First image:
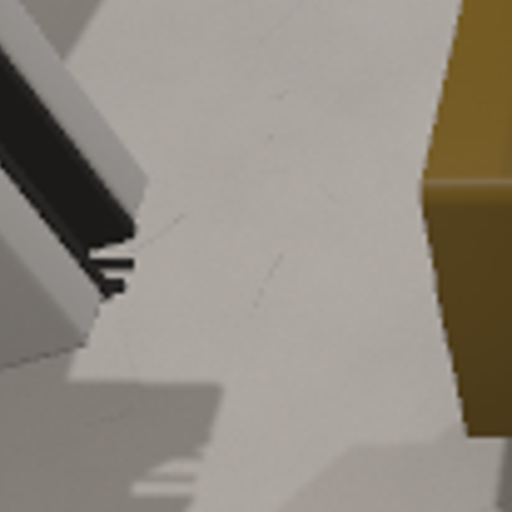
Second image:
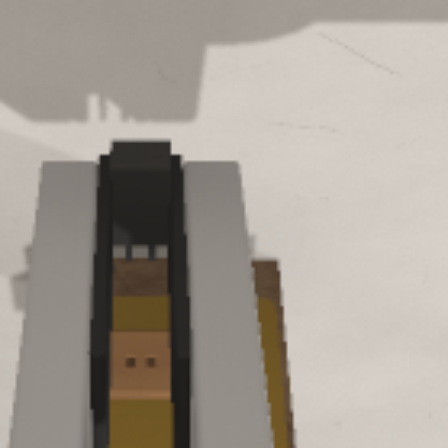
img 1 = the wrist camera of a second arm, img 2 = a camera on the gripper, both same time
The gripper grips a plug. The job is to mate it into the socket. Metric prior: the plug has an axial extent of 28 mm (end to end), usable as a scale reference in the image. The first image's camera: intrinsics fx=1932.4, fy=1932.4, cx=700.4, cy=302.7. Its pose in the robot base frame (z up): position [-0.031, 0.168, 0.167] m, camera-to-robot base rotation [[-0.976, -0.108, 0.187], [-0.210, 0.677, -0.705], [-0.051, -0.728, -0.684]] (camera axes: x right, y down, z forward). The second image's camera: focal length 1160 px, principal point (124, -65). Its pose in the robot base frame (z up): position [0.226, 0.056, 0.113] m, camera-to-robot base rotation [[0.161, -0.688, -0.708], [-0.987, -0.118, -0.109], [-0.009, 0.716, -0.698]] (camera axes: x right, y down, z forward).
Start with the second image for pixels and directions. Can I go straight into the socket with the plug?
Yes. It's lined up and straight, so slide it straight in.
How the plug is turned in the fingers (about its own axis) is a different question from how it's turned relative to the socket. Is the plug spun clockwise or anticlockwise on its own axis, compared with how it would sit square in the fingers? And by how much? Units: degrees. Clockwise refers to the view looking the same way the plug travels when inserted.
Unclear from this view: probably between 7 degrees clockwise and 22 degrees anticlockwise. I'd look again from closer, or from another side.
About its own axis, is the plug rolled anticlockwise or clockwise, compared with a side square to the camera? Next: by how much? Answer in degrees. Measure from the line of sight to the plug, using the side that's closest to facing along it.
Unclear from this view: probably between 10 degrees clockwise and 19 degrees anticlockwise. I'd look again from closer, or from another side.
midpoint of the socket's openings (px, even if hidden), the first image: (449, 271)
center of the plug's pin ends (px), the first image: (128, 275)
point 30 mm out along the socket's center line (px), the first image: (179, 274)
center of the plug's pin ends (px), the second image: (140, 257)
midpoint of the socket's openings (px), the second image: (140, 361)
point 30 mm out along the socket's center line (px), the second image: (140, 276)
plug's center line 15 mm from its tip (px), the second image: (140, 205)
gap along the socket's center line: 36 mm
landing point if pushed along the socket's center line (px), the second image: (140, 361)
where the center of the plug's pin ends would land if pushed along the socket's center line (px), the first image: (449, 271)
